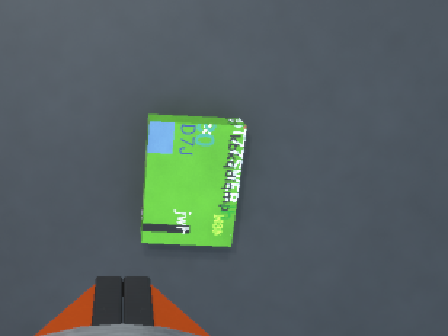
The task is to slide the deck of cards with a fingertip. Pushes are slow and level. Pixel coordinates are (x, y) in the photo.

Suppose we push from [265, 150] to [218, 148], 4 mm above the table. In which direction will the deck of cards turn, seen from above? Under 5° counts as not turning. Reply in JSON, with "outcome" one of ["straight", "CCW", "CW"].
{"outcome": "CCW"}
